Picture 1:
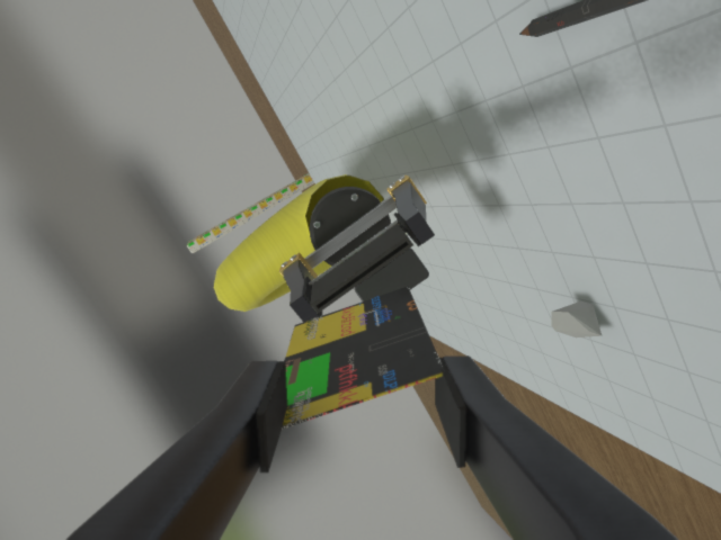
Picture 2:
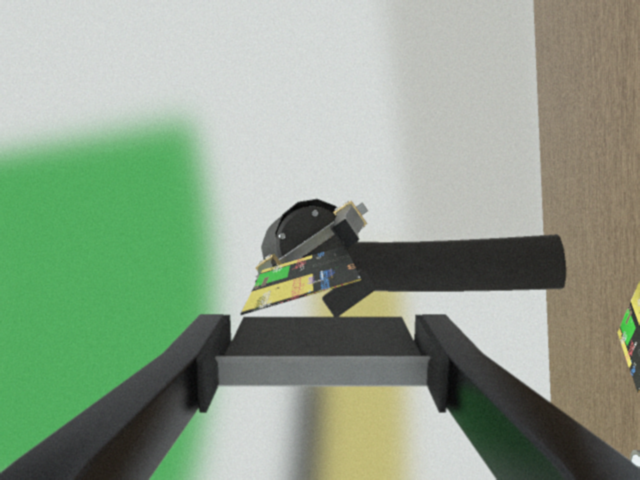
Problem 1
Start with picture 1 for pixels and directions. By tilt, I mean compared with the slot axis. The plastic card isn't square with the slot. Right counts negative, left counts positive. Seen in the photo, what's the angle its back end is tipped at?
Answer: 2°
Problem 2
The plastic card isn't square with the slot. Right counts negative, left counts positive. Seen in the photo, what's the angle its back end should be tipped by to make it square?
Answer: -2°
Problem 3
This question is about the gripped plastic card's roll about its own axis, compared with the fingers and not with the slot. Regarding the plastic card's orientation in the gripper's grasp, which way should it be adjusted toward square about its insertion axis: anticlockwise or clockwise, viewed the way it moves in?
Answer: Clockwise
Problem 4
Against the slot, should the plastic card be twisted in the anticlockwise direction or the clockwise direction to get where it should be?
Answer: anticlockwise
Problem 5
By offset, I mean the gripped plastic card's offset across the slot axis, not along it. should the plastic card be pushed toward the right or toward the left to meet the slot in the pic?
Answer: toward the right
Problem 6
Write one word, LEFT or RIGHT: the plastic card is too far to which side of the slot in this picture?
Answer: LEFT
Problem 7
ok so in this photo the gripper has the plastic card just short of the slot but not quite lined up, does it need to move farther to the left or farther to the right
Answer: farther to the right
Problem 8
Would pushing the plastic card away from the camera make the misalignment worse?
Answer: Yes
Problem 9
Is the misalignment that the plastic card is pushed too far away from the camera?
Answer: Yes
